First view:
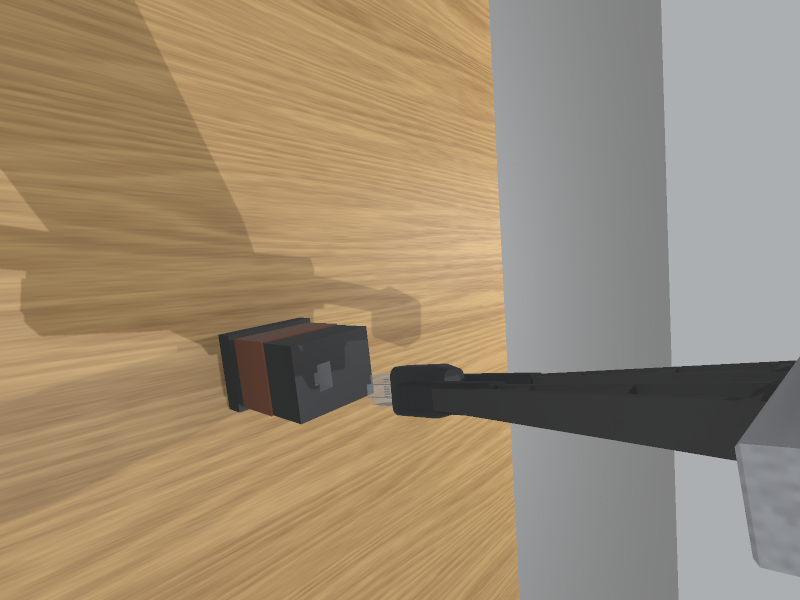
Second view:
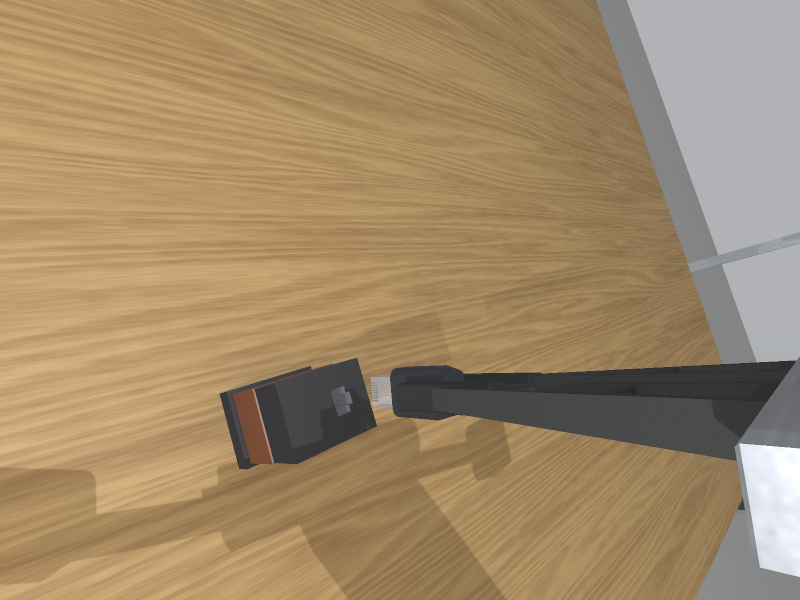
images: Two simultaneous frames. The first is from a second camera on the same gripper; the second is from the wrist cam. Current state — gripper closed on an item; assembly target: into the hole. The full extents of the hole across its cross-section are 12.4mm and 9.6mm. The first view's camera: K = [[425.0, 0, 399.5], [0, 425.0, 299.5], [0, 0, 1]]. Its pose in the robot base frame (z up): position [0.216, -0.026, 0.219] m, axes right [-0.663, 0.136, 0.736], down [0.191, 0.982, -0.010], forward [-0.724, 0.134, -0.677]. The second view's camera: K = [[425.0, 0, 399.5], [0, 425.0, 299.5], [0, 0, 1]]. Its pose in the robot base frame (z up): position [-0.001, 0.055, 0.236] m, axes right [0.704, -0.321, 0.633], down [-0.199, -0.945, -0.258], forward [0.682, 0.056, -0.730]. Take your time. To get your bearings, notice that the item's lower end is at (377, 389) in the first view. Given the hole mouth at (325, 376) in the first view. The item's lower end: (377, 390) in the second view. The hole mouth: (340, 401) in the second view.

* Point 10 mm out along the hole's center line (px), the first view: (339, 378)
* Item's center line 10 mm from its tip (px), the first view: (393, 389)
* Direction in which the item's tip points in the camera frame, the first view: [-0.69, 0.14, 0.71]
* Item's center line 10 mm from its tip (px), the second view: (394, 390)
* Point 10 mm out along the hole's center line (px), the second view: (352, 399)
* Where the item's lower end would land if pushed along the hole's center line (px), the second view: (336, 397)
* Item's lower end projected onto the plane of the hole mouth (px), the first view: (328, 379)
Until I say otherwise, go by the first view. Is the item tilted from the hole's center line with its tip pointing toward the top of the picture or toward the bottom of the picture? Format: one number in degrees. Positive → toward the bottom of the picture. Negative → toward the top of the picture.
6
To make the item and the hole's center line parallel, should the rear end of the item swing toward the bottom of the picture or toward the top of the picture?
Down
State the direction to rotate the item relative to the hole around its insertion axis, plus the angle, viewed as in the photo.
counterclockwise, 9°
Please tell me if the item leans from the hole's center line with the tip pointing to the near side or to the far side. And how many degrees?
Far side, 5°
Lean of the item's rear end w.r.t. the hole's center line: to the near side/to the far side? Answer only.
Near side
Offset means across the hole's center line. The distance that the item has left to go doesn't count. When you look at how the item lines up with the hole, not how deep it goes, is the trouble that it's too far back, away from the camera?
Yes
